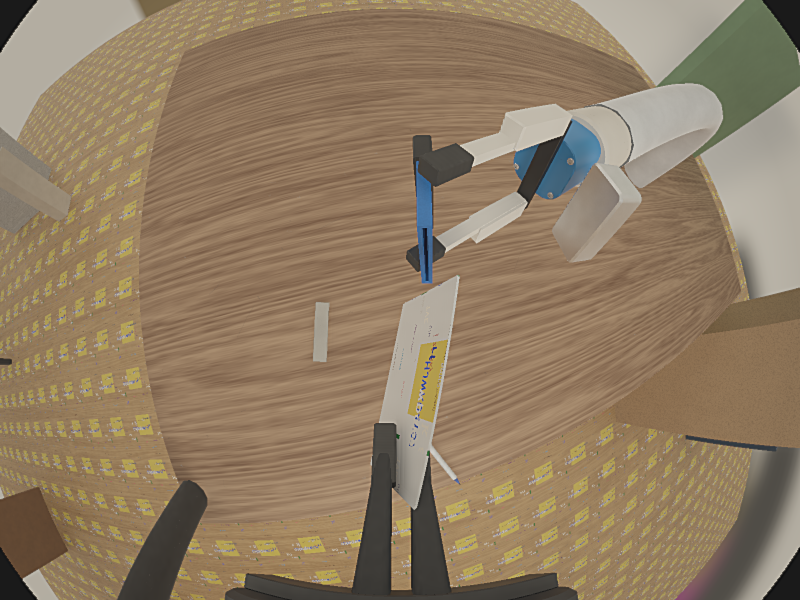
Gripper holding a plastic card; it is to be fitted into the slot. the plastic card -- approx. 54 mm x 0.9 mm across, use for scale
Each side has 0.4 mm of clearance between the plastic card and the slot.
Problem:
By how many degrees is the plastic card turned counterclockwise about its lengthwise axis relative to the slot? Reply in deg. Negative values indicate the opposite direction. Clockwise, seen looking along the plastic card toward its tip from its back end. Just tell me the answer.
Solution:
-27.6

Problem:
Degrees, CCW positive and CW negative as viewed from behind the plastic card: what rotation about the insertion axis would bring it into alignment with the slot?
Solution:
27.6°

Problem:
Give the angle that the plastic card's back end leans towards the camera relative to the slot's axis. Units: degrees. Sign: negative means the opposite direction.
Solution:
-0.2

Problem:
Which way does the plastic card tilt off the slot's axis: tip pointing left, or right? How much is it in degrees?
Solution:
9.9° right

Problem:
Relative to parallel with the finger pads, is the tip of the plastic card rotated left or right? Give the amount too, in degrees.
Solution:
11.2° right

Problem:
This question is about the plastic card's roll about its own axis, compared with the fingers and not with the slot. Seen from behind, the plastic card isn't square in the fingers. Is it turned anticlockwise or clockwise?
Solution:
clockwise

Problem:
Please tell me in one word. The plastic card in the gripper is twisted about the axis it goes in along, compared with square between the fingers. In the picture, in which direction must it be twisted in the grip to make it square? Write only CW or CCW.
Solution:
CCW

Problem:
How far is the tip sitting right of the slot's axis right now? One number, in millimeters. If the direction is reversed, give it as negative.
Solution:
0.0
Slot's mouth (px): x=426, y=260
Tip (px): x=426, y=292
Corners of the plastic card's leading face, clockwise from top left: x=404, y=303, x=455, y=275, x=457, y=276, x=405, y=303
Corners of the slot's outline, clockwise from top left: x=422, y=229, x=427, y=229, x=428, y=281, x=425, y=281
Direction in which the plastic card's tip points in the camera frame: [0.19, -0.94, 0.30]
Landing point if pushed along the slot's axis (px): x=426, y=260
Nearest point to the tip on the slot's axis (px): x=426, y=292
